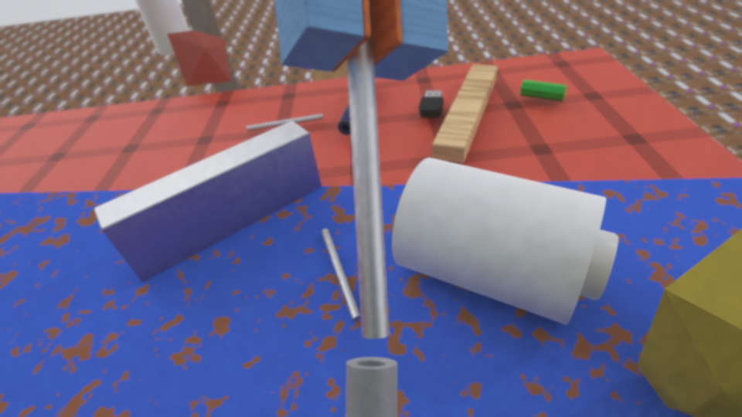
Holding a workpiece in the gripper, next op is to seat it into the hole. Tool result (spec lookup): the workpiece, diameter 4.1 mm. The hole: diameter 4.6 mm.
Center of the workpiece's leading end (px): [375, 334]
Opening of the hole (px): [371, 362]
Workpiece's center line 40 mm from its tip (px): [360, 70]
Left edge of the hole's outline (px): [357, 362]
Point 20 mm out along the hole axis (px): [372, 237]
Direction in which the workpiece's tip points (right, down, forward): [0.06, 1.00, -0.04]
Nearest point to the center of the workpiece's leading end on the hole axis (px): [371, 329]
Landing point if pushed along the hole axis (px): [375, 371]
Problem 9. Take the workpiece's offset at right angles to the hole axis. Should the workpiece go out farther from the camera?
Yes
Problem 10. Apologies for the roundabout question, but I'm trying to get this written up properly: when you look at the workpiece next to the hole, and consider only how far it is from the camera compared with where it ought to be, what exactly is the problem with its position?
It's too close to the camera
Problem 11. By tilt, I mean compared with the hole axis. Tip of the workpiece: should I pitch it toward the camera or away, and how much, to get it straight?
Toward, 5.4°
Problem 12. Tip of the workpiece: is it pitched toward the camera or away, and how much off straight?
Away, 5.4°
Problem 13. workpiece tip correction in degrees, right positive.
-3.4
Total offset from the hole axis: 0.0055 m
